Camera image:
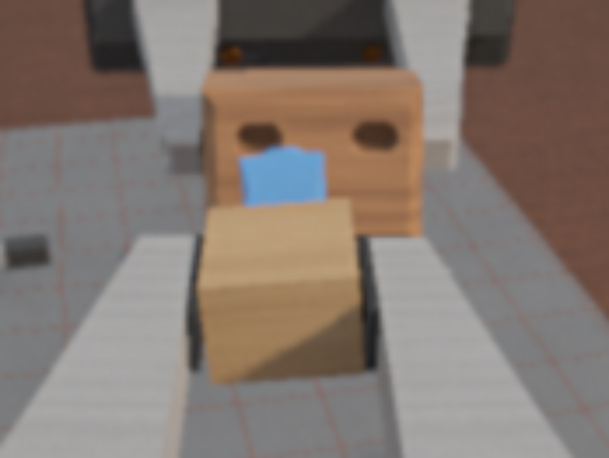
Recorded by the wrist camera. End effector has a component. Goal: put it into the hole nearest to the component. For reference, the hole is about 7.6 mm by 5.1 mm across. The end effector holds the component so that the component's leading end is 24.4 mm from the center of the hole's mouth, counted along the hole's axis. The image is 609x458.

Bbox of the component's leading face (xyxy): [259, 146, 306, 175]
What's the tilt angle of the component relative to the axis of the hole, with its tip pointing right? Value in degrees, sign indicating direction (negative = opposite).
-0.2
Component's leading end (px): (283, 161)
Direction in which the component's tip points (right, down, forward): [0.00, -0.41, 0.91]
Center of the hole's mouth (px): (257, 139)
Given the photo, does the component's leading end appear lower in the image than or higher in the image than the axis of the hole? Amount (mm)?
3 mm higher
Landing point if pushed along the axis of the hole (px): (283, 121)
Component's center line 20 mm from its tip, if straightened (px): (282, 204)
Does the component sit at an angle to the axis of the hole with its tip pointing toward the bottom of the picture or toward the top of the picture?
Up
